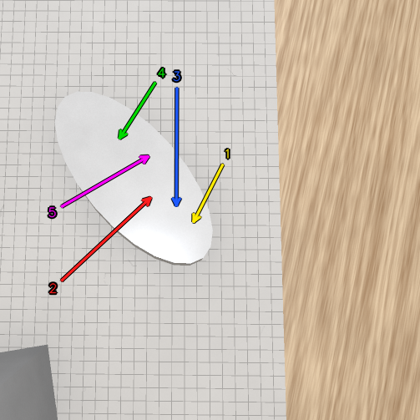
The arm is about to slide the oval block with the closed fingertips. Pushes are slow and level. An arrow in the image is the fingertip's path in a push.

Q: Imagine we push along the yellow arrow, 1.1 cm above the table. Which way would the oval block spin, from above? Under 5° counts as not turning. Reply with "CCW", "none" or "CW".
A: CW
